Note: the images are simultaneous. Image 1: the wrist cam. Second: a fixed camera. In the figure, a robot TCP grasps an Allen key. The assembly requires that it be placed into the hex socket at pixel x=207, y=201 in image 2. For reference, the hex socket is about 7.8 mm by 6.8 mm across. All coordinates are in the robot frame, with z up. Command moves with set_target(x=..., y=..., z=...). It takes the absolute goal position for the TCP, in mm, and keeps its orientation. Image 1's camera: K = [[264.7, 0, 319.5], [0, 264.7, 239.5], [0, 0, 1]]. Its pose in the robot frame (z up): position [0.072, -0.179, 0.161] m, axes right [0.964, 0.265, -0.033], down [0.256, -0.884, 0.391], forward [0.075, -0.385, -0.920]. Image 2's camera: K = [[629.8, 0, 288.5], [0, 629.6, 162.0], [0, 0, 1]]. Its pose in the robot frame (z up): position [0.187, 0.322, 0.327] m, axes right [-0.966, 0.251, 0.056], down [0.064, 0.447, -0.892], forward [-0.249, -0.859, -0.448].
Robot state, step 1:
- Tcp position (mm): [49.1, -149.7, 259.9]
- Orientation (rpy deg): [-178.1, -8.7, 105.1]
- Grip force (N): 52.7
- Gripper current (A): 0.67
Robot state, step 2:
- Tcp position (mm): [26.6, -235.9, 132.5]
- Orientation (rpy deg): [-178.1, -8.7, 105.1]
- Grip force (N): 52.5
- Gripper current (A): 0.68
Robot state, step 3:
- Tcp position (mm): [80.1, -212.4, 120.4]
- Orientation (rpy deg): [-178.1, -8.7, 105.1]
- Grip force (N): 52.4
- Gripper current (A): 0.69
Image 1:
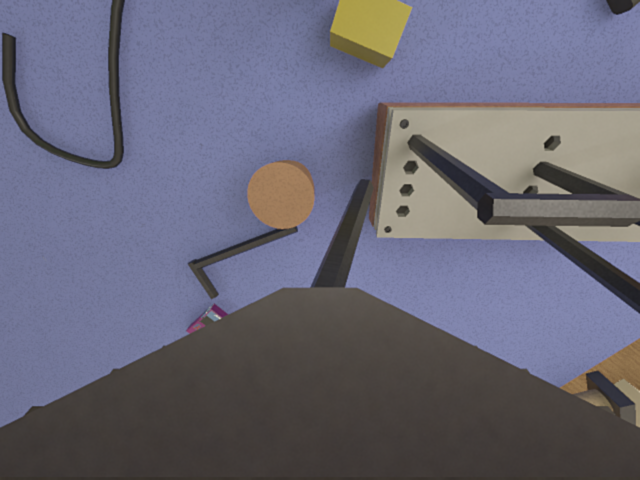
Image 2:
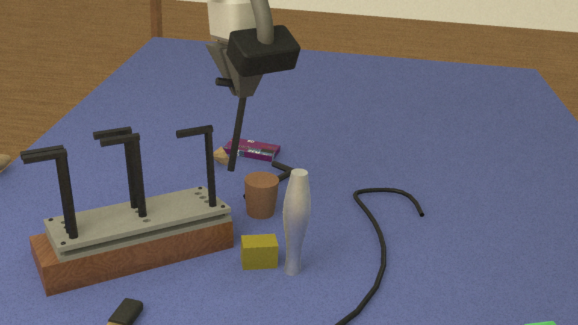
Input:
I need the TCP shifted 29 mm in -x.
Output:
set_target(x=51.1, y=-212.4, z=120.4)

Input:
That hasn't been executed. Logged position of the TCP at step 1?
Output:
[49.1, -149.7, 259.9]
